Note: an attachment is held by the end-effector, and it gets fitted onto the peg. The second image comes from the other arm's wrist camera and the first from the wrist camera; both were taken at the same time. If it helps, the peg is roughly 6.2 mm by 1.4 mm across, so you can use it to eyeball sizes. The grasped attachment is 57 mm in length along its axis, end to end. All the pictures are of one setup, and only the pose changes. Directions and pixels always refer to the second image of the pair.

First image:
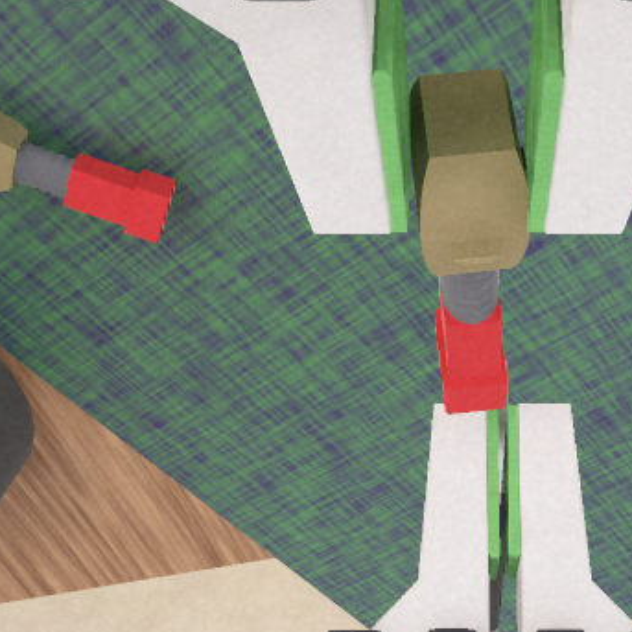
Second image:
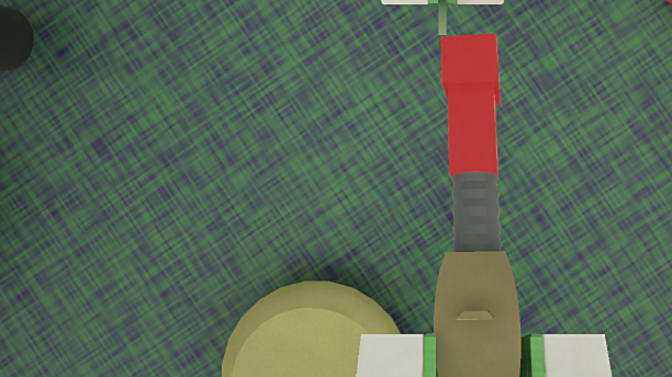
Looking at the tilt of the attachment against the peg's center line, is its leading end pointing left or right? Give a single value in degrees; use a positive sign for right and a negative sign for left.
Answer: -1
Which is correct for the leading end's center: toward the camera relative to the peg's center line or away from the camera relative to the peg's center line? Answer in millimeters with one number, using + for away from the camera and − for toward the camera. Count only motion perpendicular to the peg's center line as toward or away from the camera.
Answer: 0.3
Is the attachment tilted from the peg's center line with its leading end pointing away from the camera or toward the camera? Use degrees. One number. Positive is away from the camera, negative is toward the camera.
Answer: 0
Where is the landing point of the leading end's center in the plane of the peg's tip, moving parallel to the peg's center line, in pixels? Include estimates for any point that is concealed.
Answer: (471, 42)

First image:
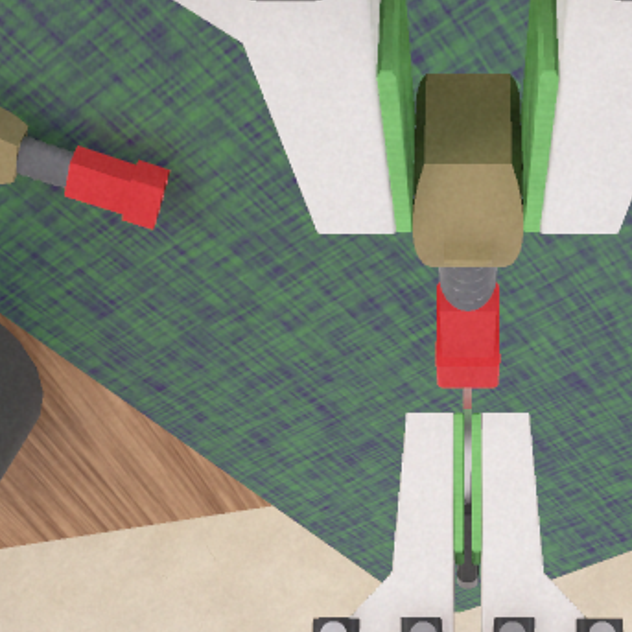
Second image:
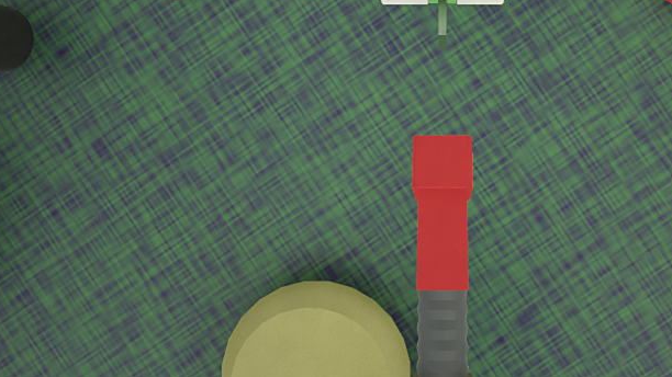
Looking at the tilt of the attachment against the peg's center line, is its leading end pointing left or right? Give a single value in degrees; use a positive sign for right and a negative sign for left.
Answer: 0
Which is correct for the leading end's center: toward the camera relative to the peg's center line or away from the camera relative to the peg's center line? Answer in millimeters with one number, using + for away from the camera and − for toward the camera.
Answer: 0.0
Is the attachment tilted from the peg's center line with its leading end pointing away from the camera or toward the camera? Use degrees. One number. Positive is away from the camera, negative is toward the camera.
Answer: 0
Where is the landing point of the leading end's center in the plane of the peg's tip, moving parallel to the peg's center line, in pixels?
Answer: (442, 42)

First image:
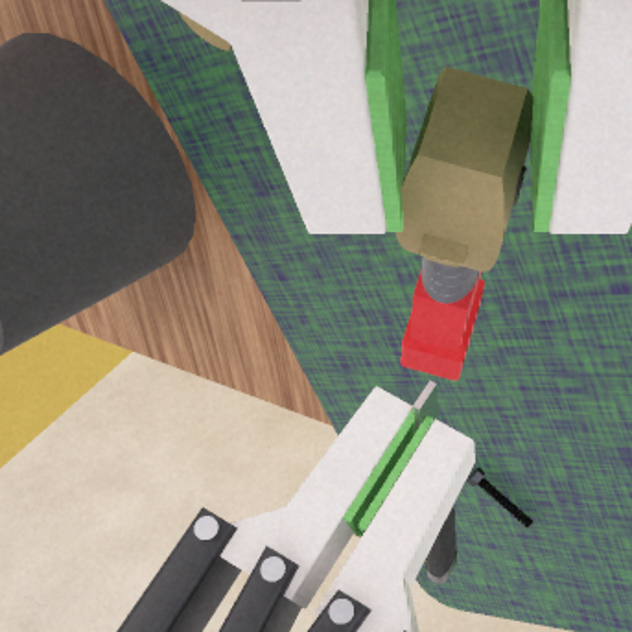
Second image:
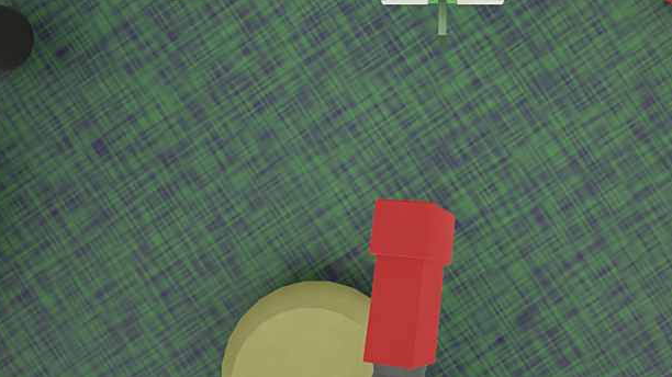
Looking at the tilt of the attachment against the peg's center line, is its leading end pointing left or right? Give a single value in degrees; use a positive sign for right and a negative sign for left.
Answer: 6
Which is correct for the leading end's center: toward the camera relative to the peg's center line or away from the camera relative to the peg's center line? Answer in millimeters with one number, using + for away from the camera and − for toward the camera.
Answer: 0.5
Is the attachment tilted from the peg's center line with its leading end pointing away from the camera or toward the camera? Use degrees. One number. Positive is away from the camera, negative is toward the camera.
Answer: 0
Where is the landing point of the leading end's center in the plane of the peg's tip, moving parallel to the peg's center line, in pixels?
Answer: (420, 43)
